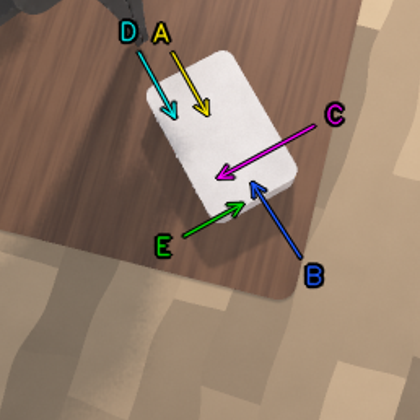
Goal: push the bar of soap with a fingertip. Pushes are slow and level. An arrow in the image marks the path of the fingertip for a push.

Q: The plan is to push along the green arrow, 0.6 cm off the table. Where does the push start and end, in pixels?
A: From (184, 235) to (242, 204)

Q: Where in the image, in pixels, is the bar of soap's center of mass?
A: (221, 137)

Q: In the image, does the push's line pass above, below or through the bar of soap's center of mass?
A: Below it

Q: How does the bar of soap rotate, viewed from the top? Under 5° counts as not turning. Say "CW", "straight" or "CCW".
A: CCW
